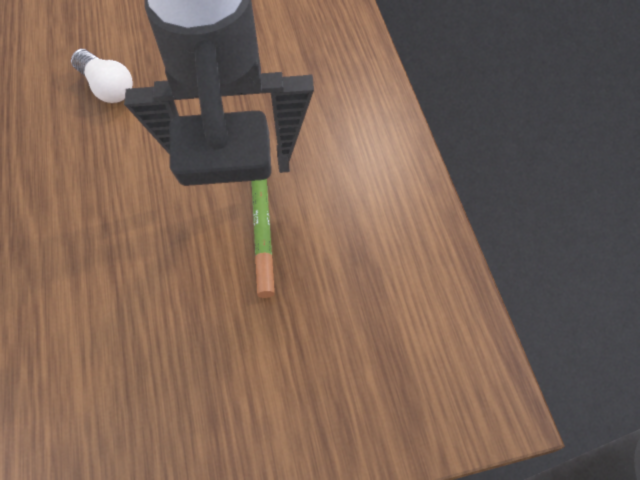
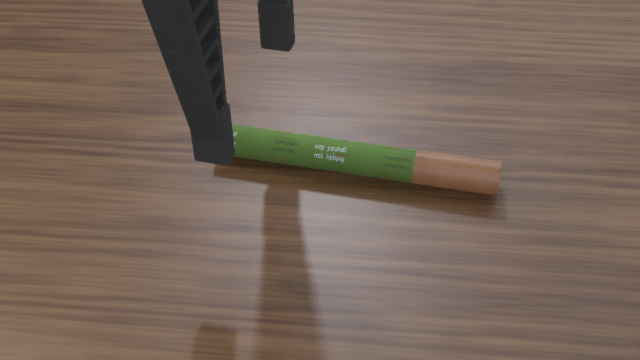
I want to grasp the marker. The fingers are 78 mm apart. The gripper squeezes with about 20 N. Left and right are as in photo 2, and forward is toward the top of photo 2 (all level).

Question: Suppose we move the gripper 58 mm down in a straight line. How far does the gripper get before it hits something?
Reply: About 49 mm
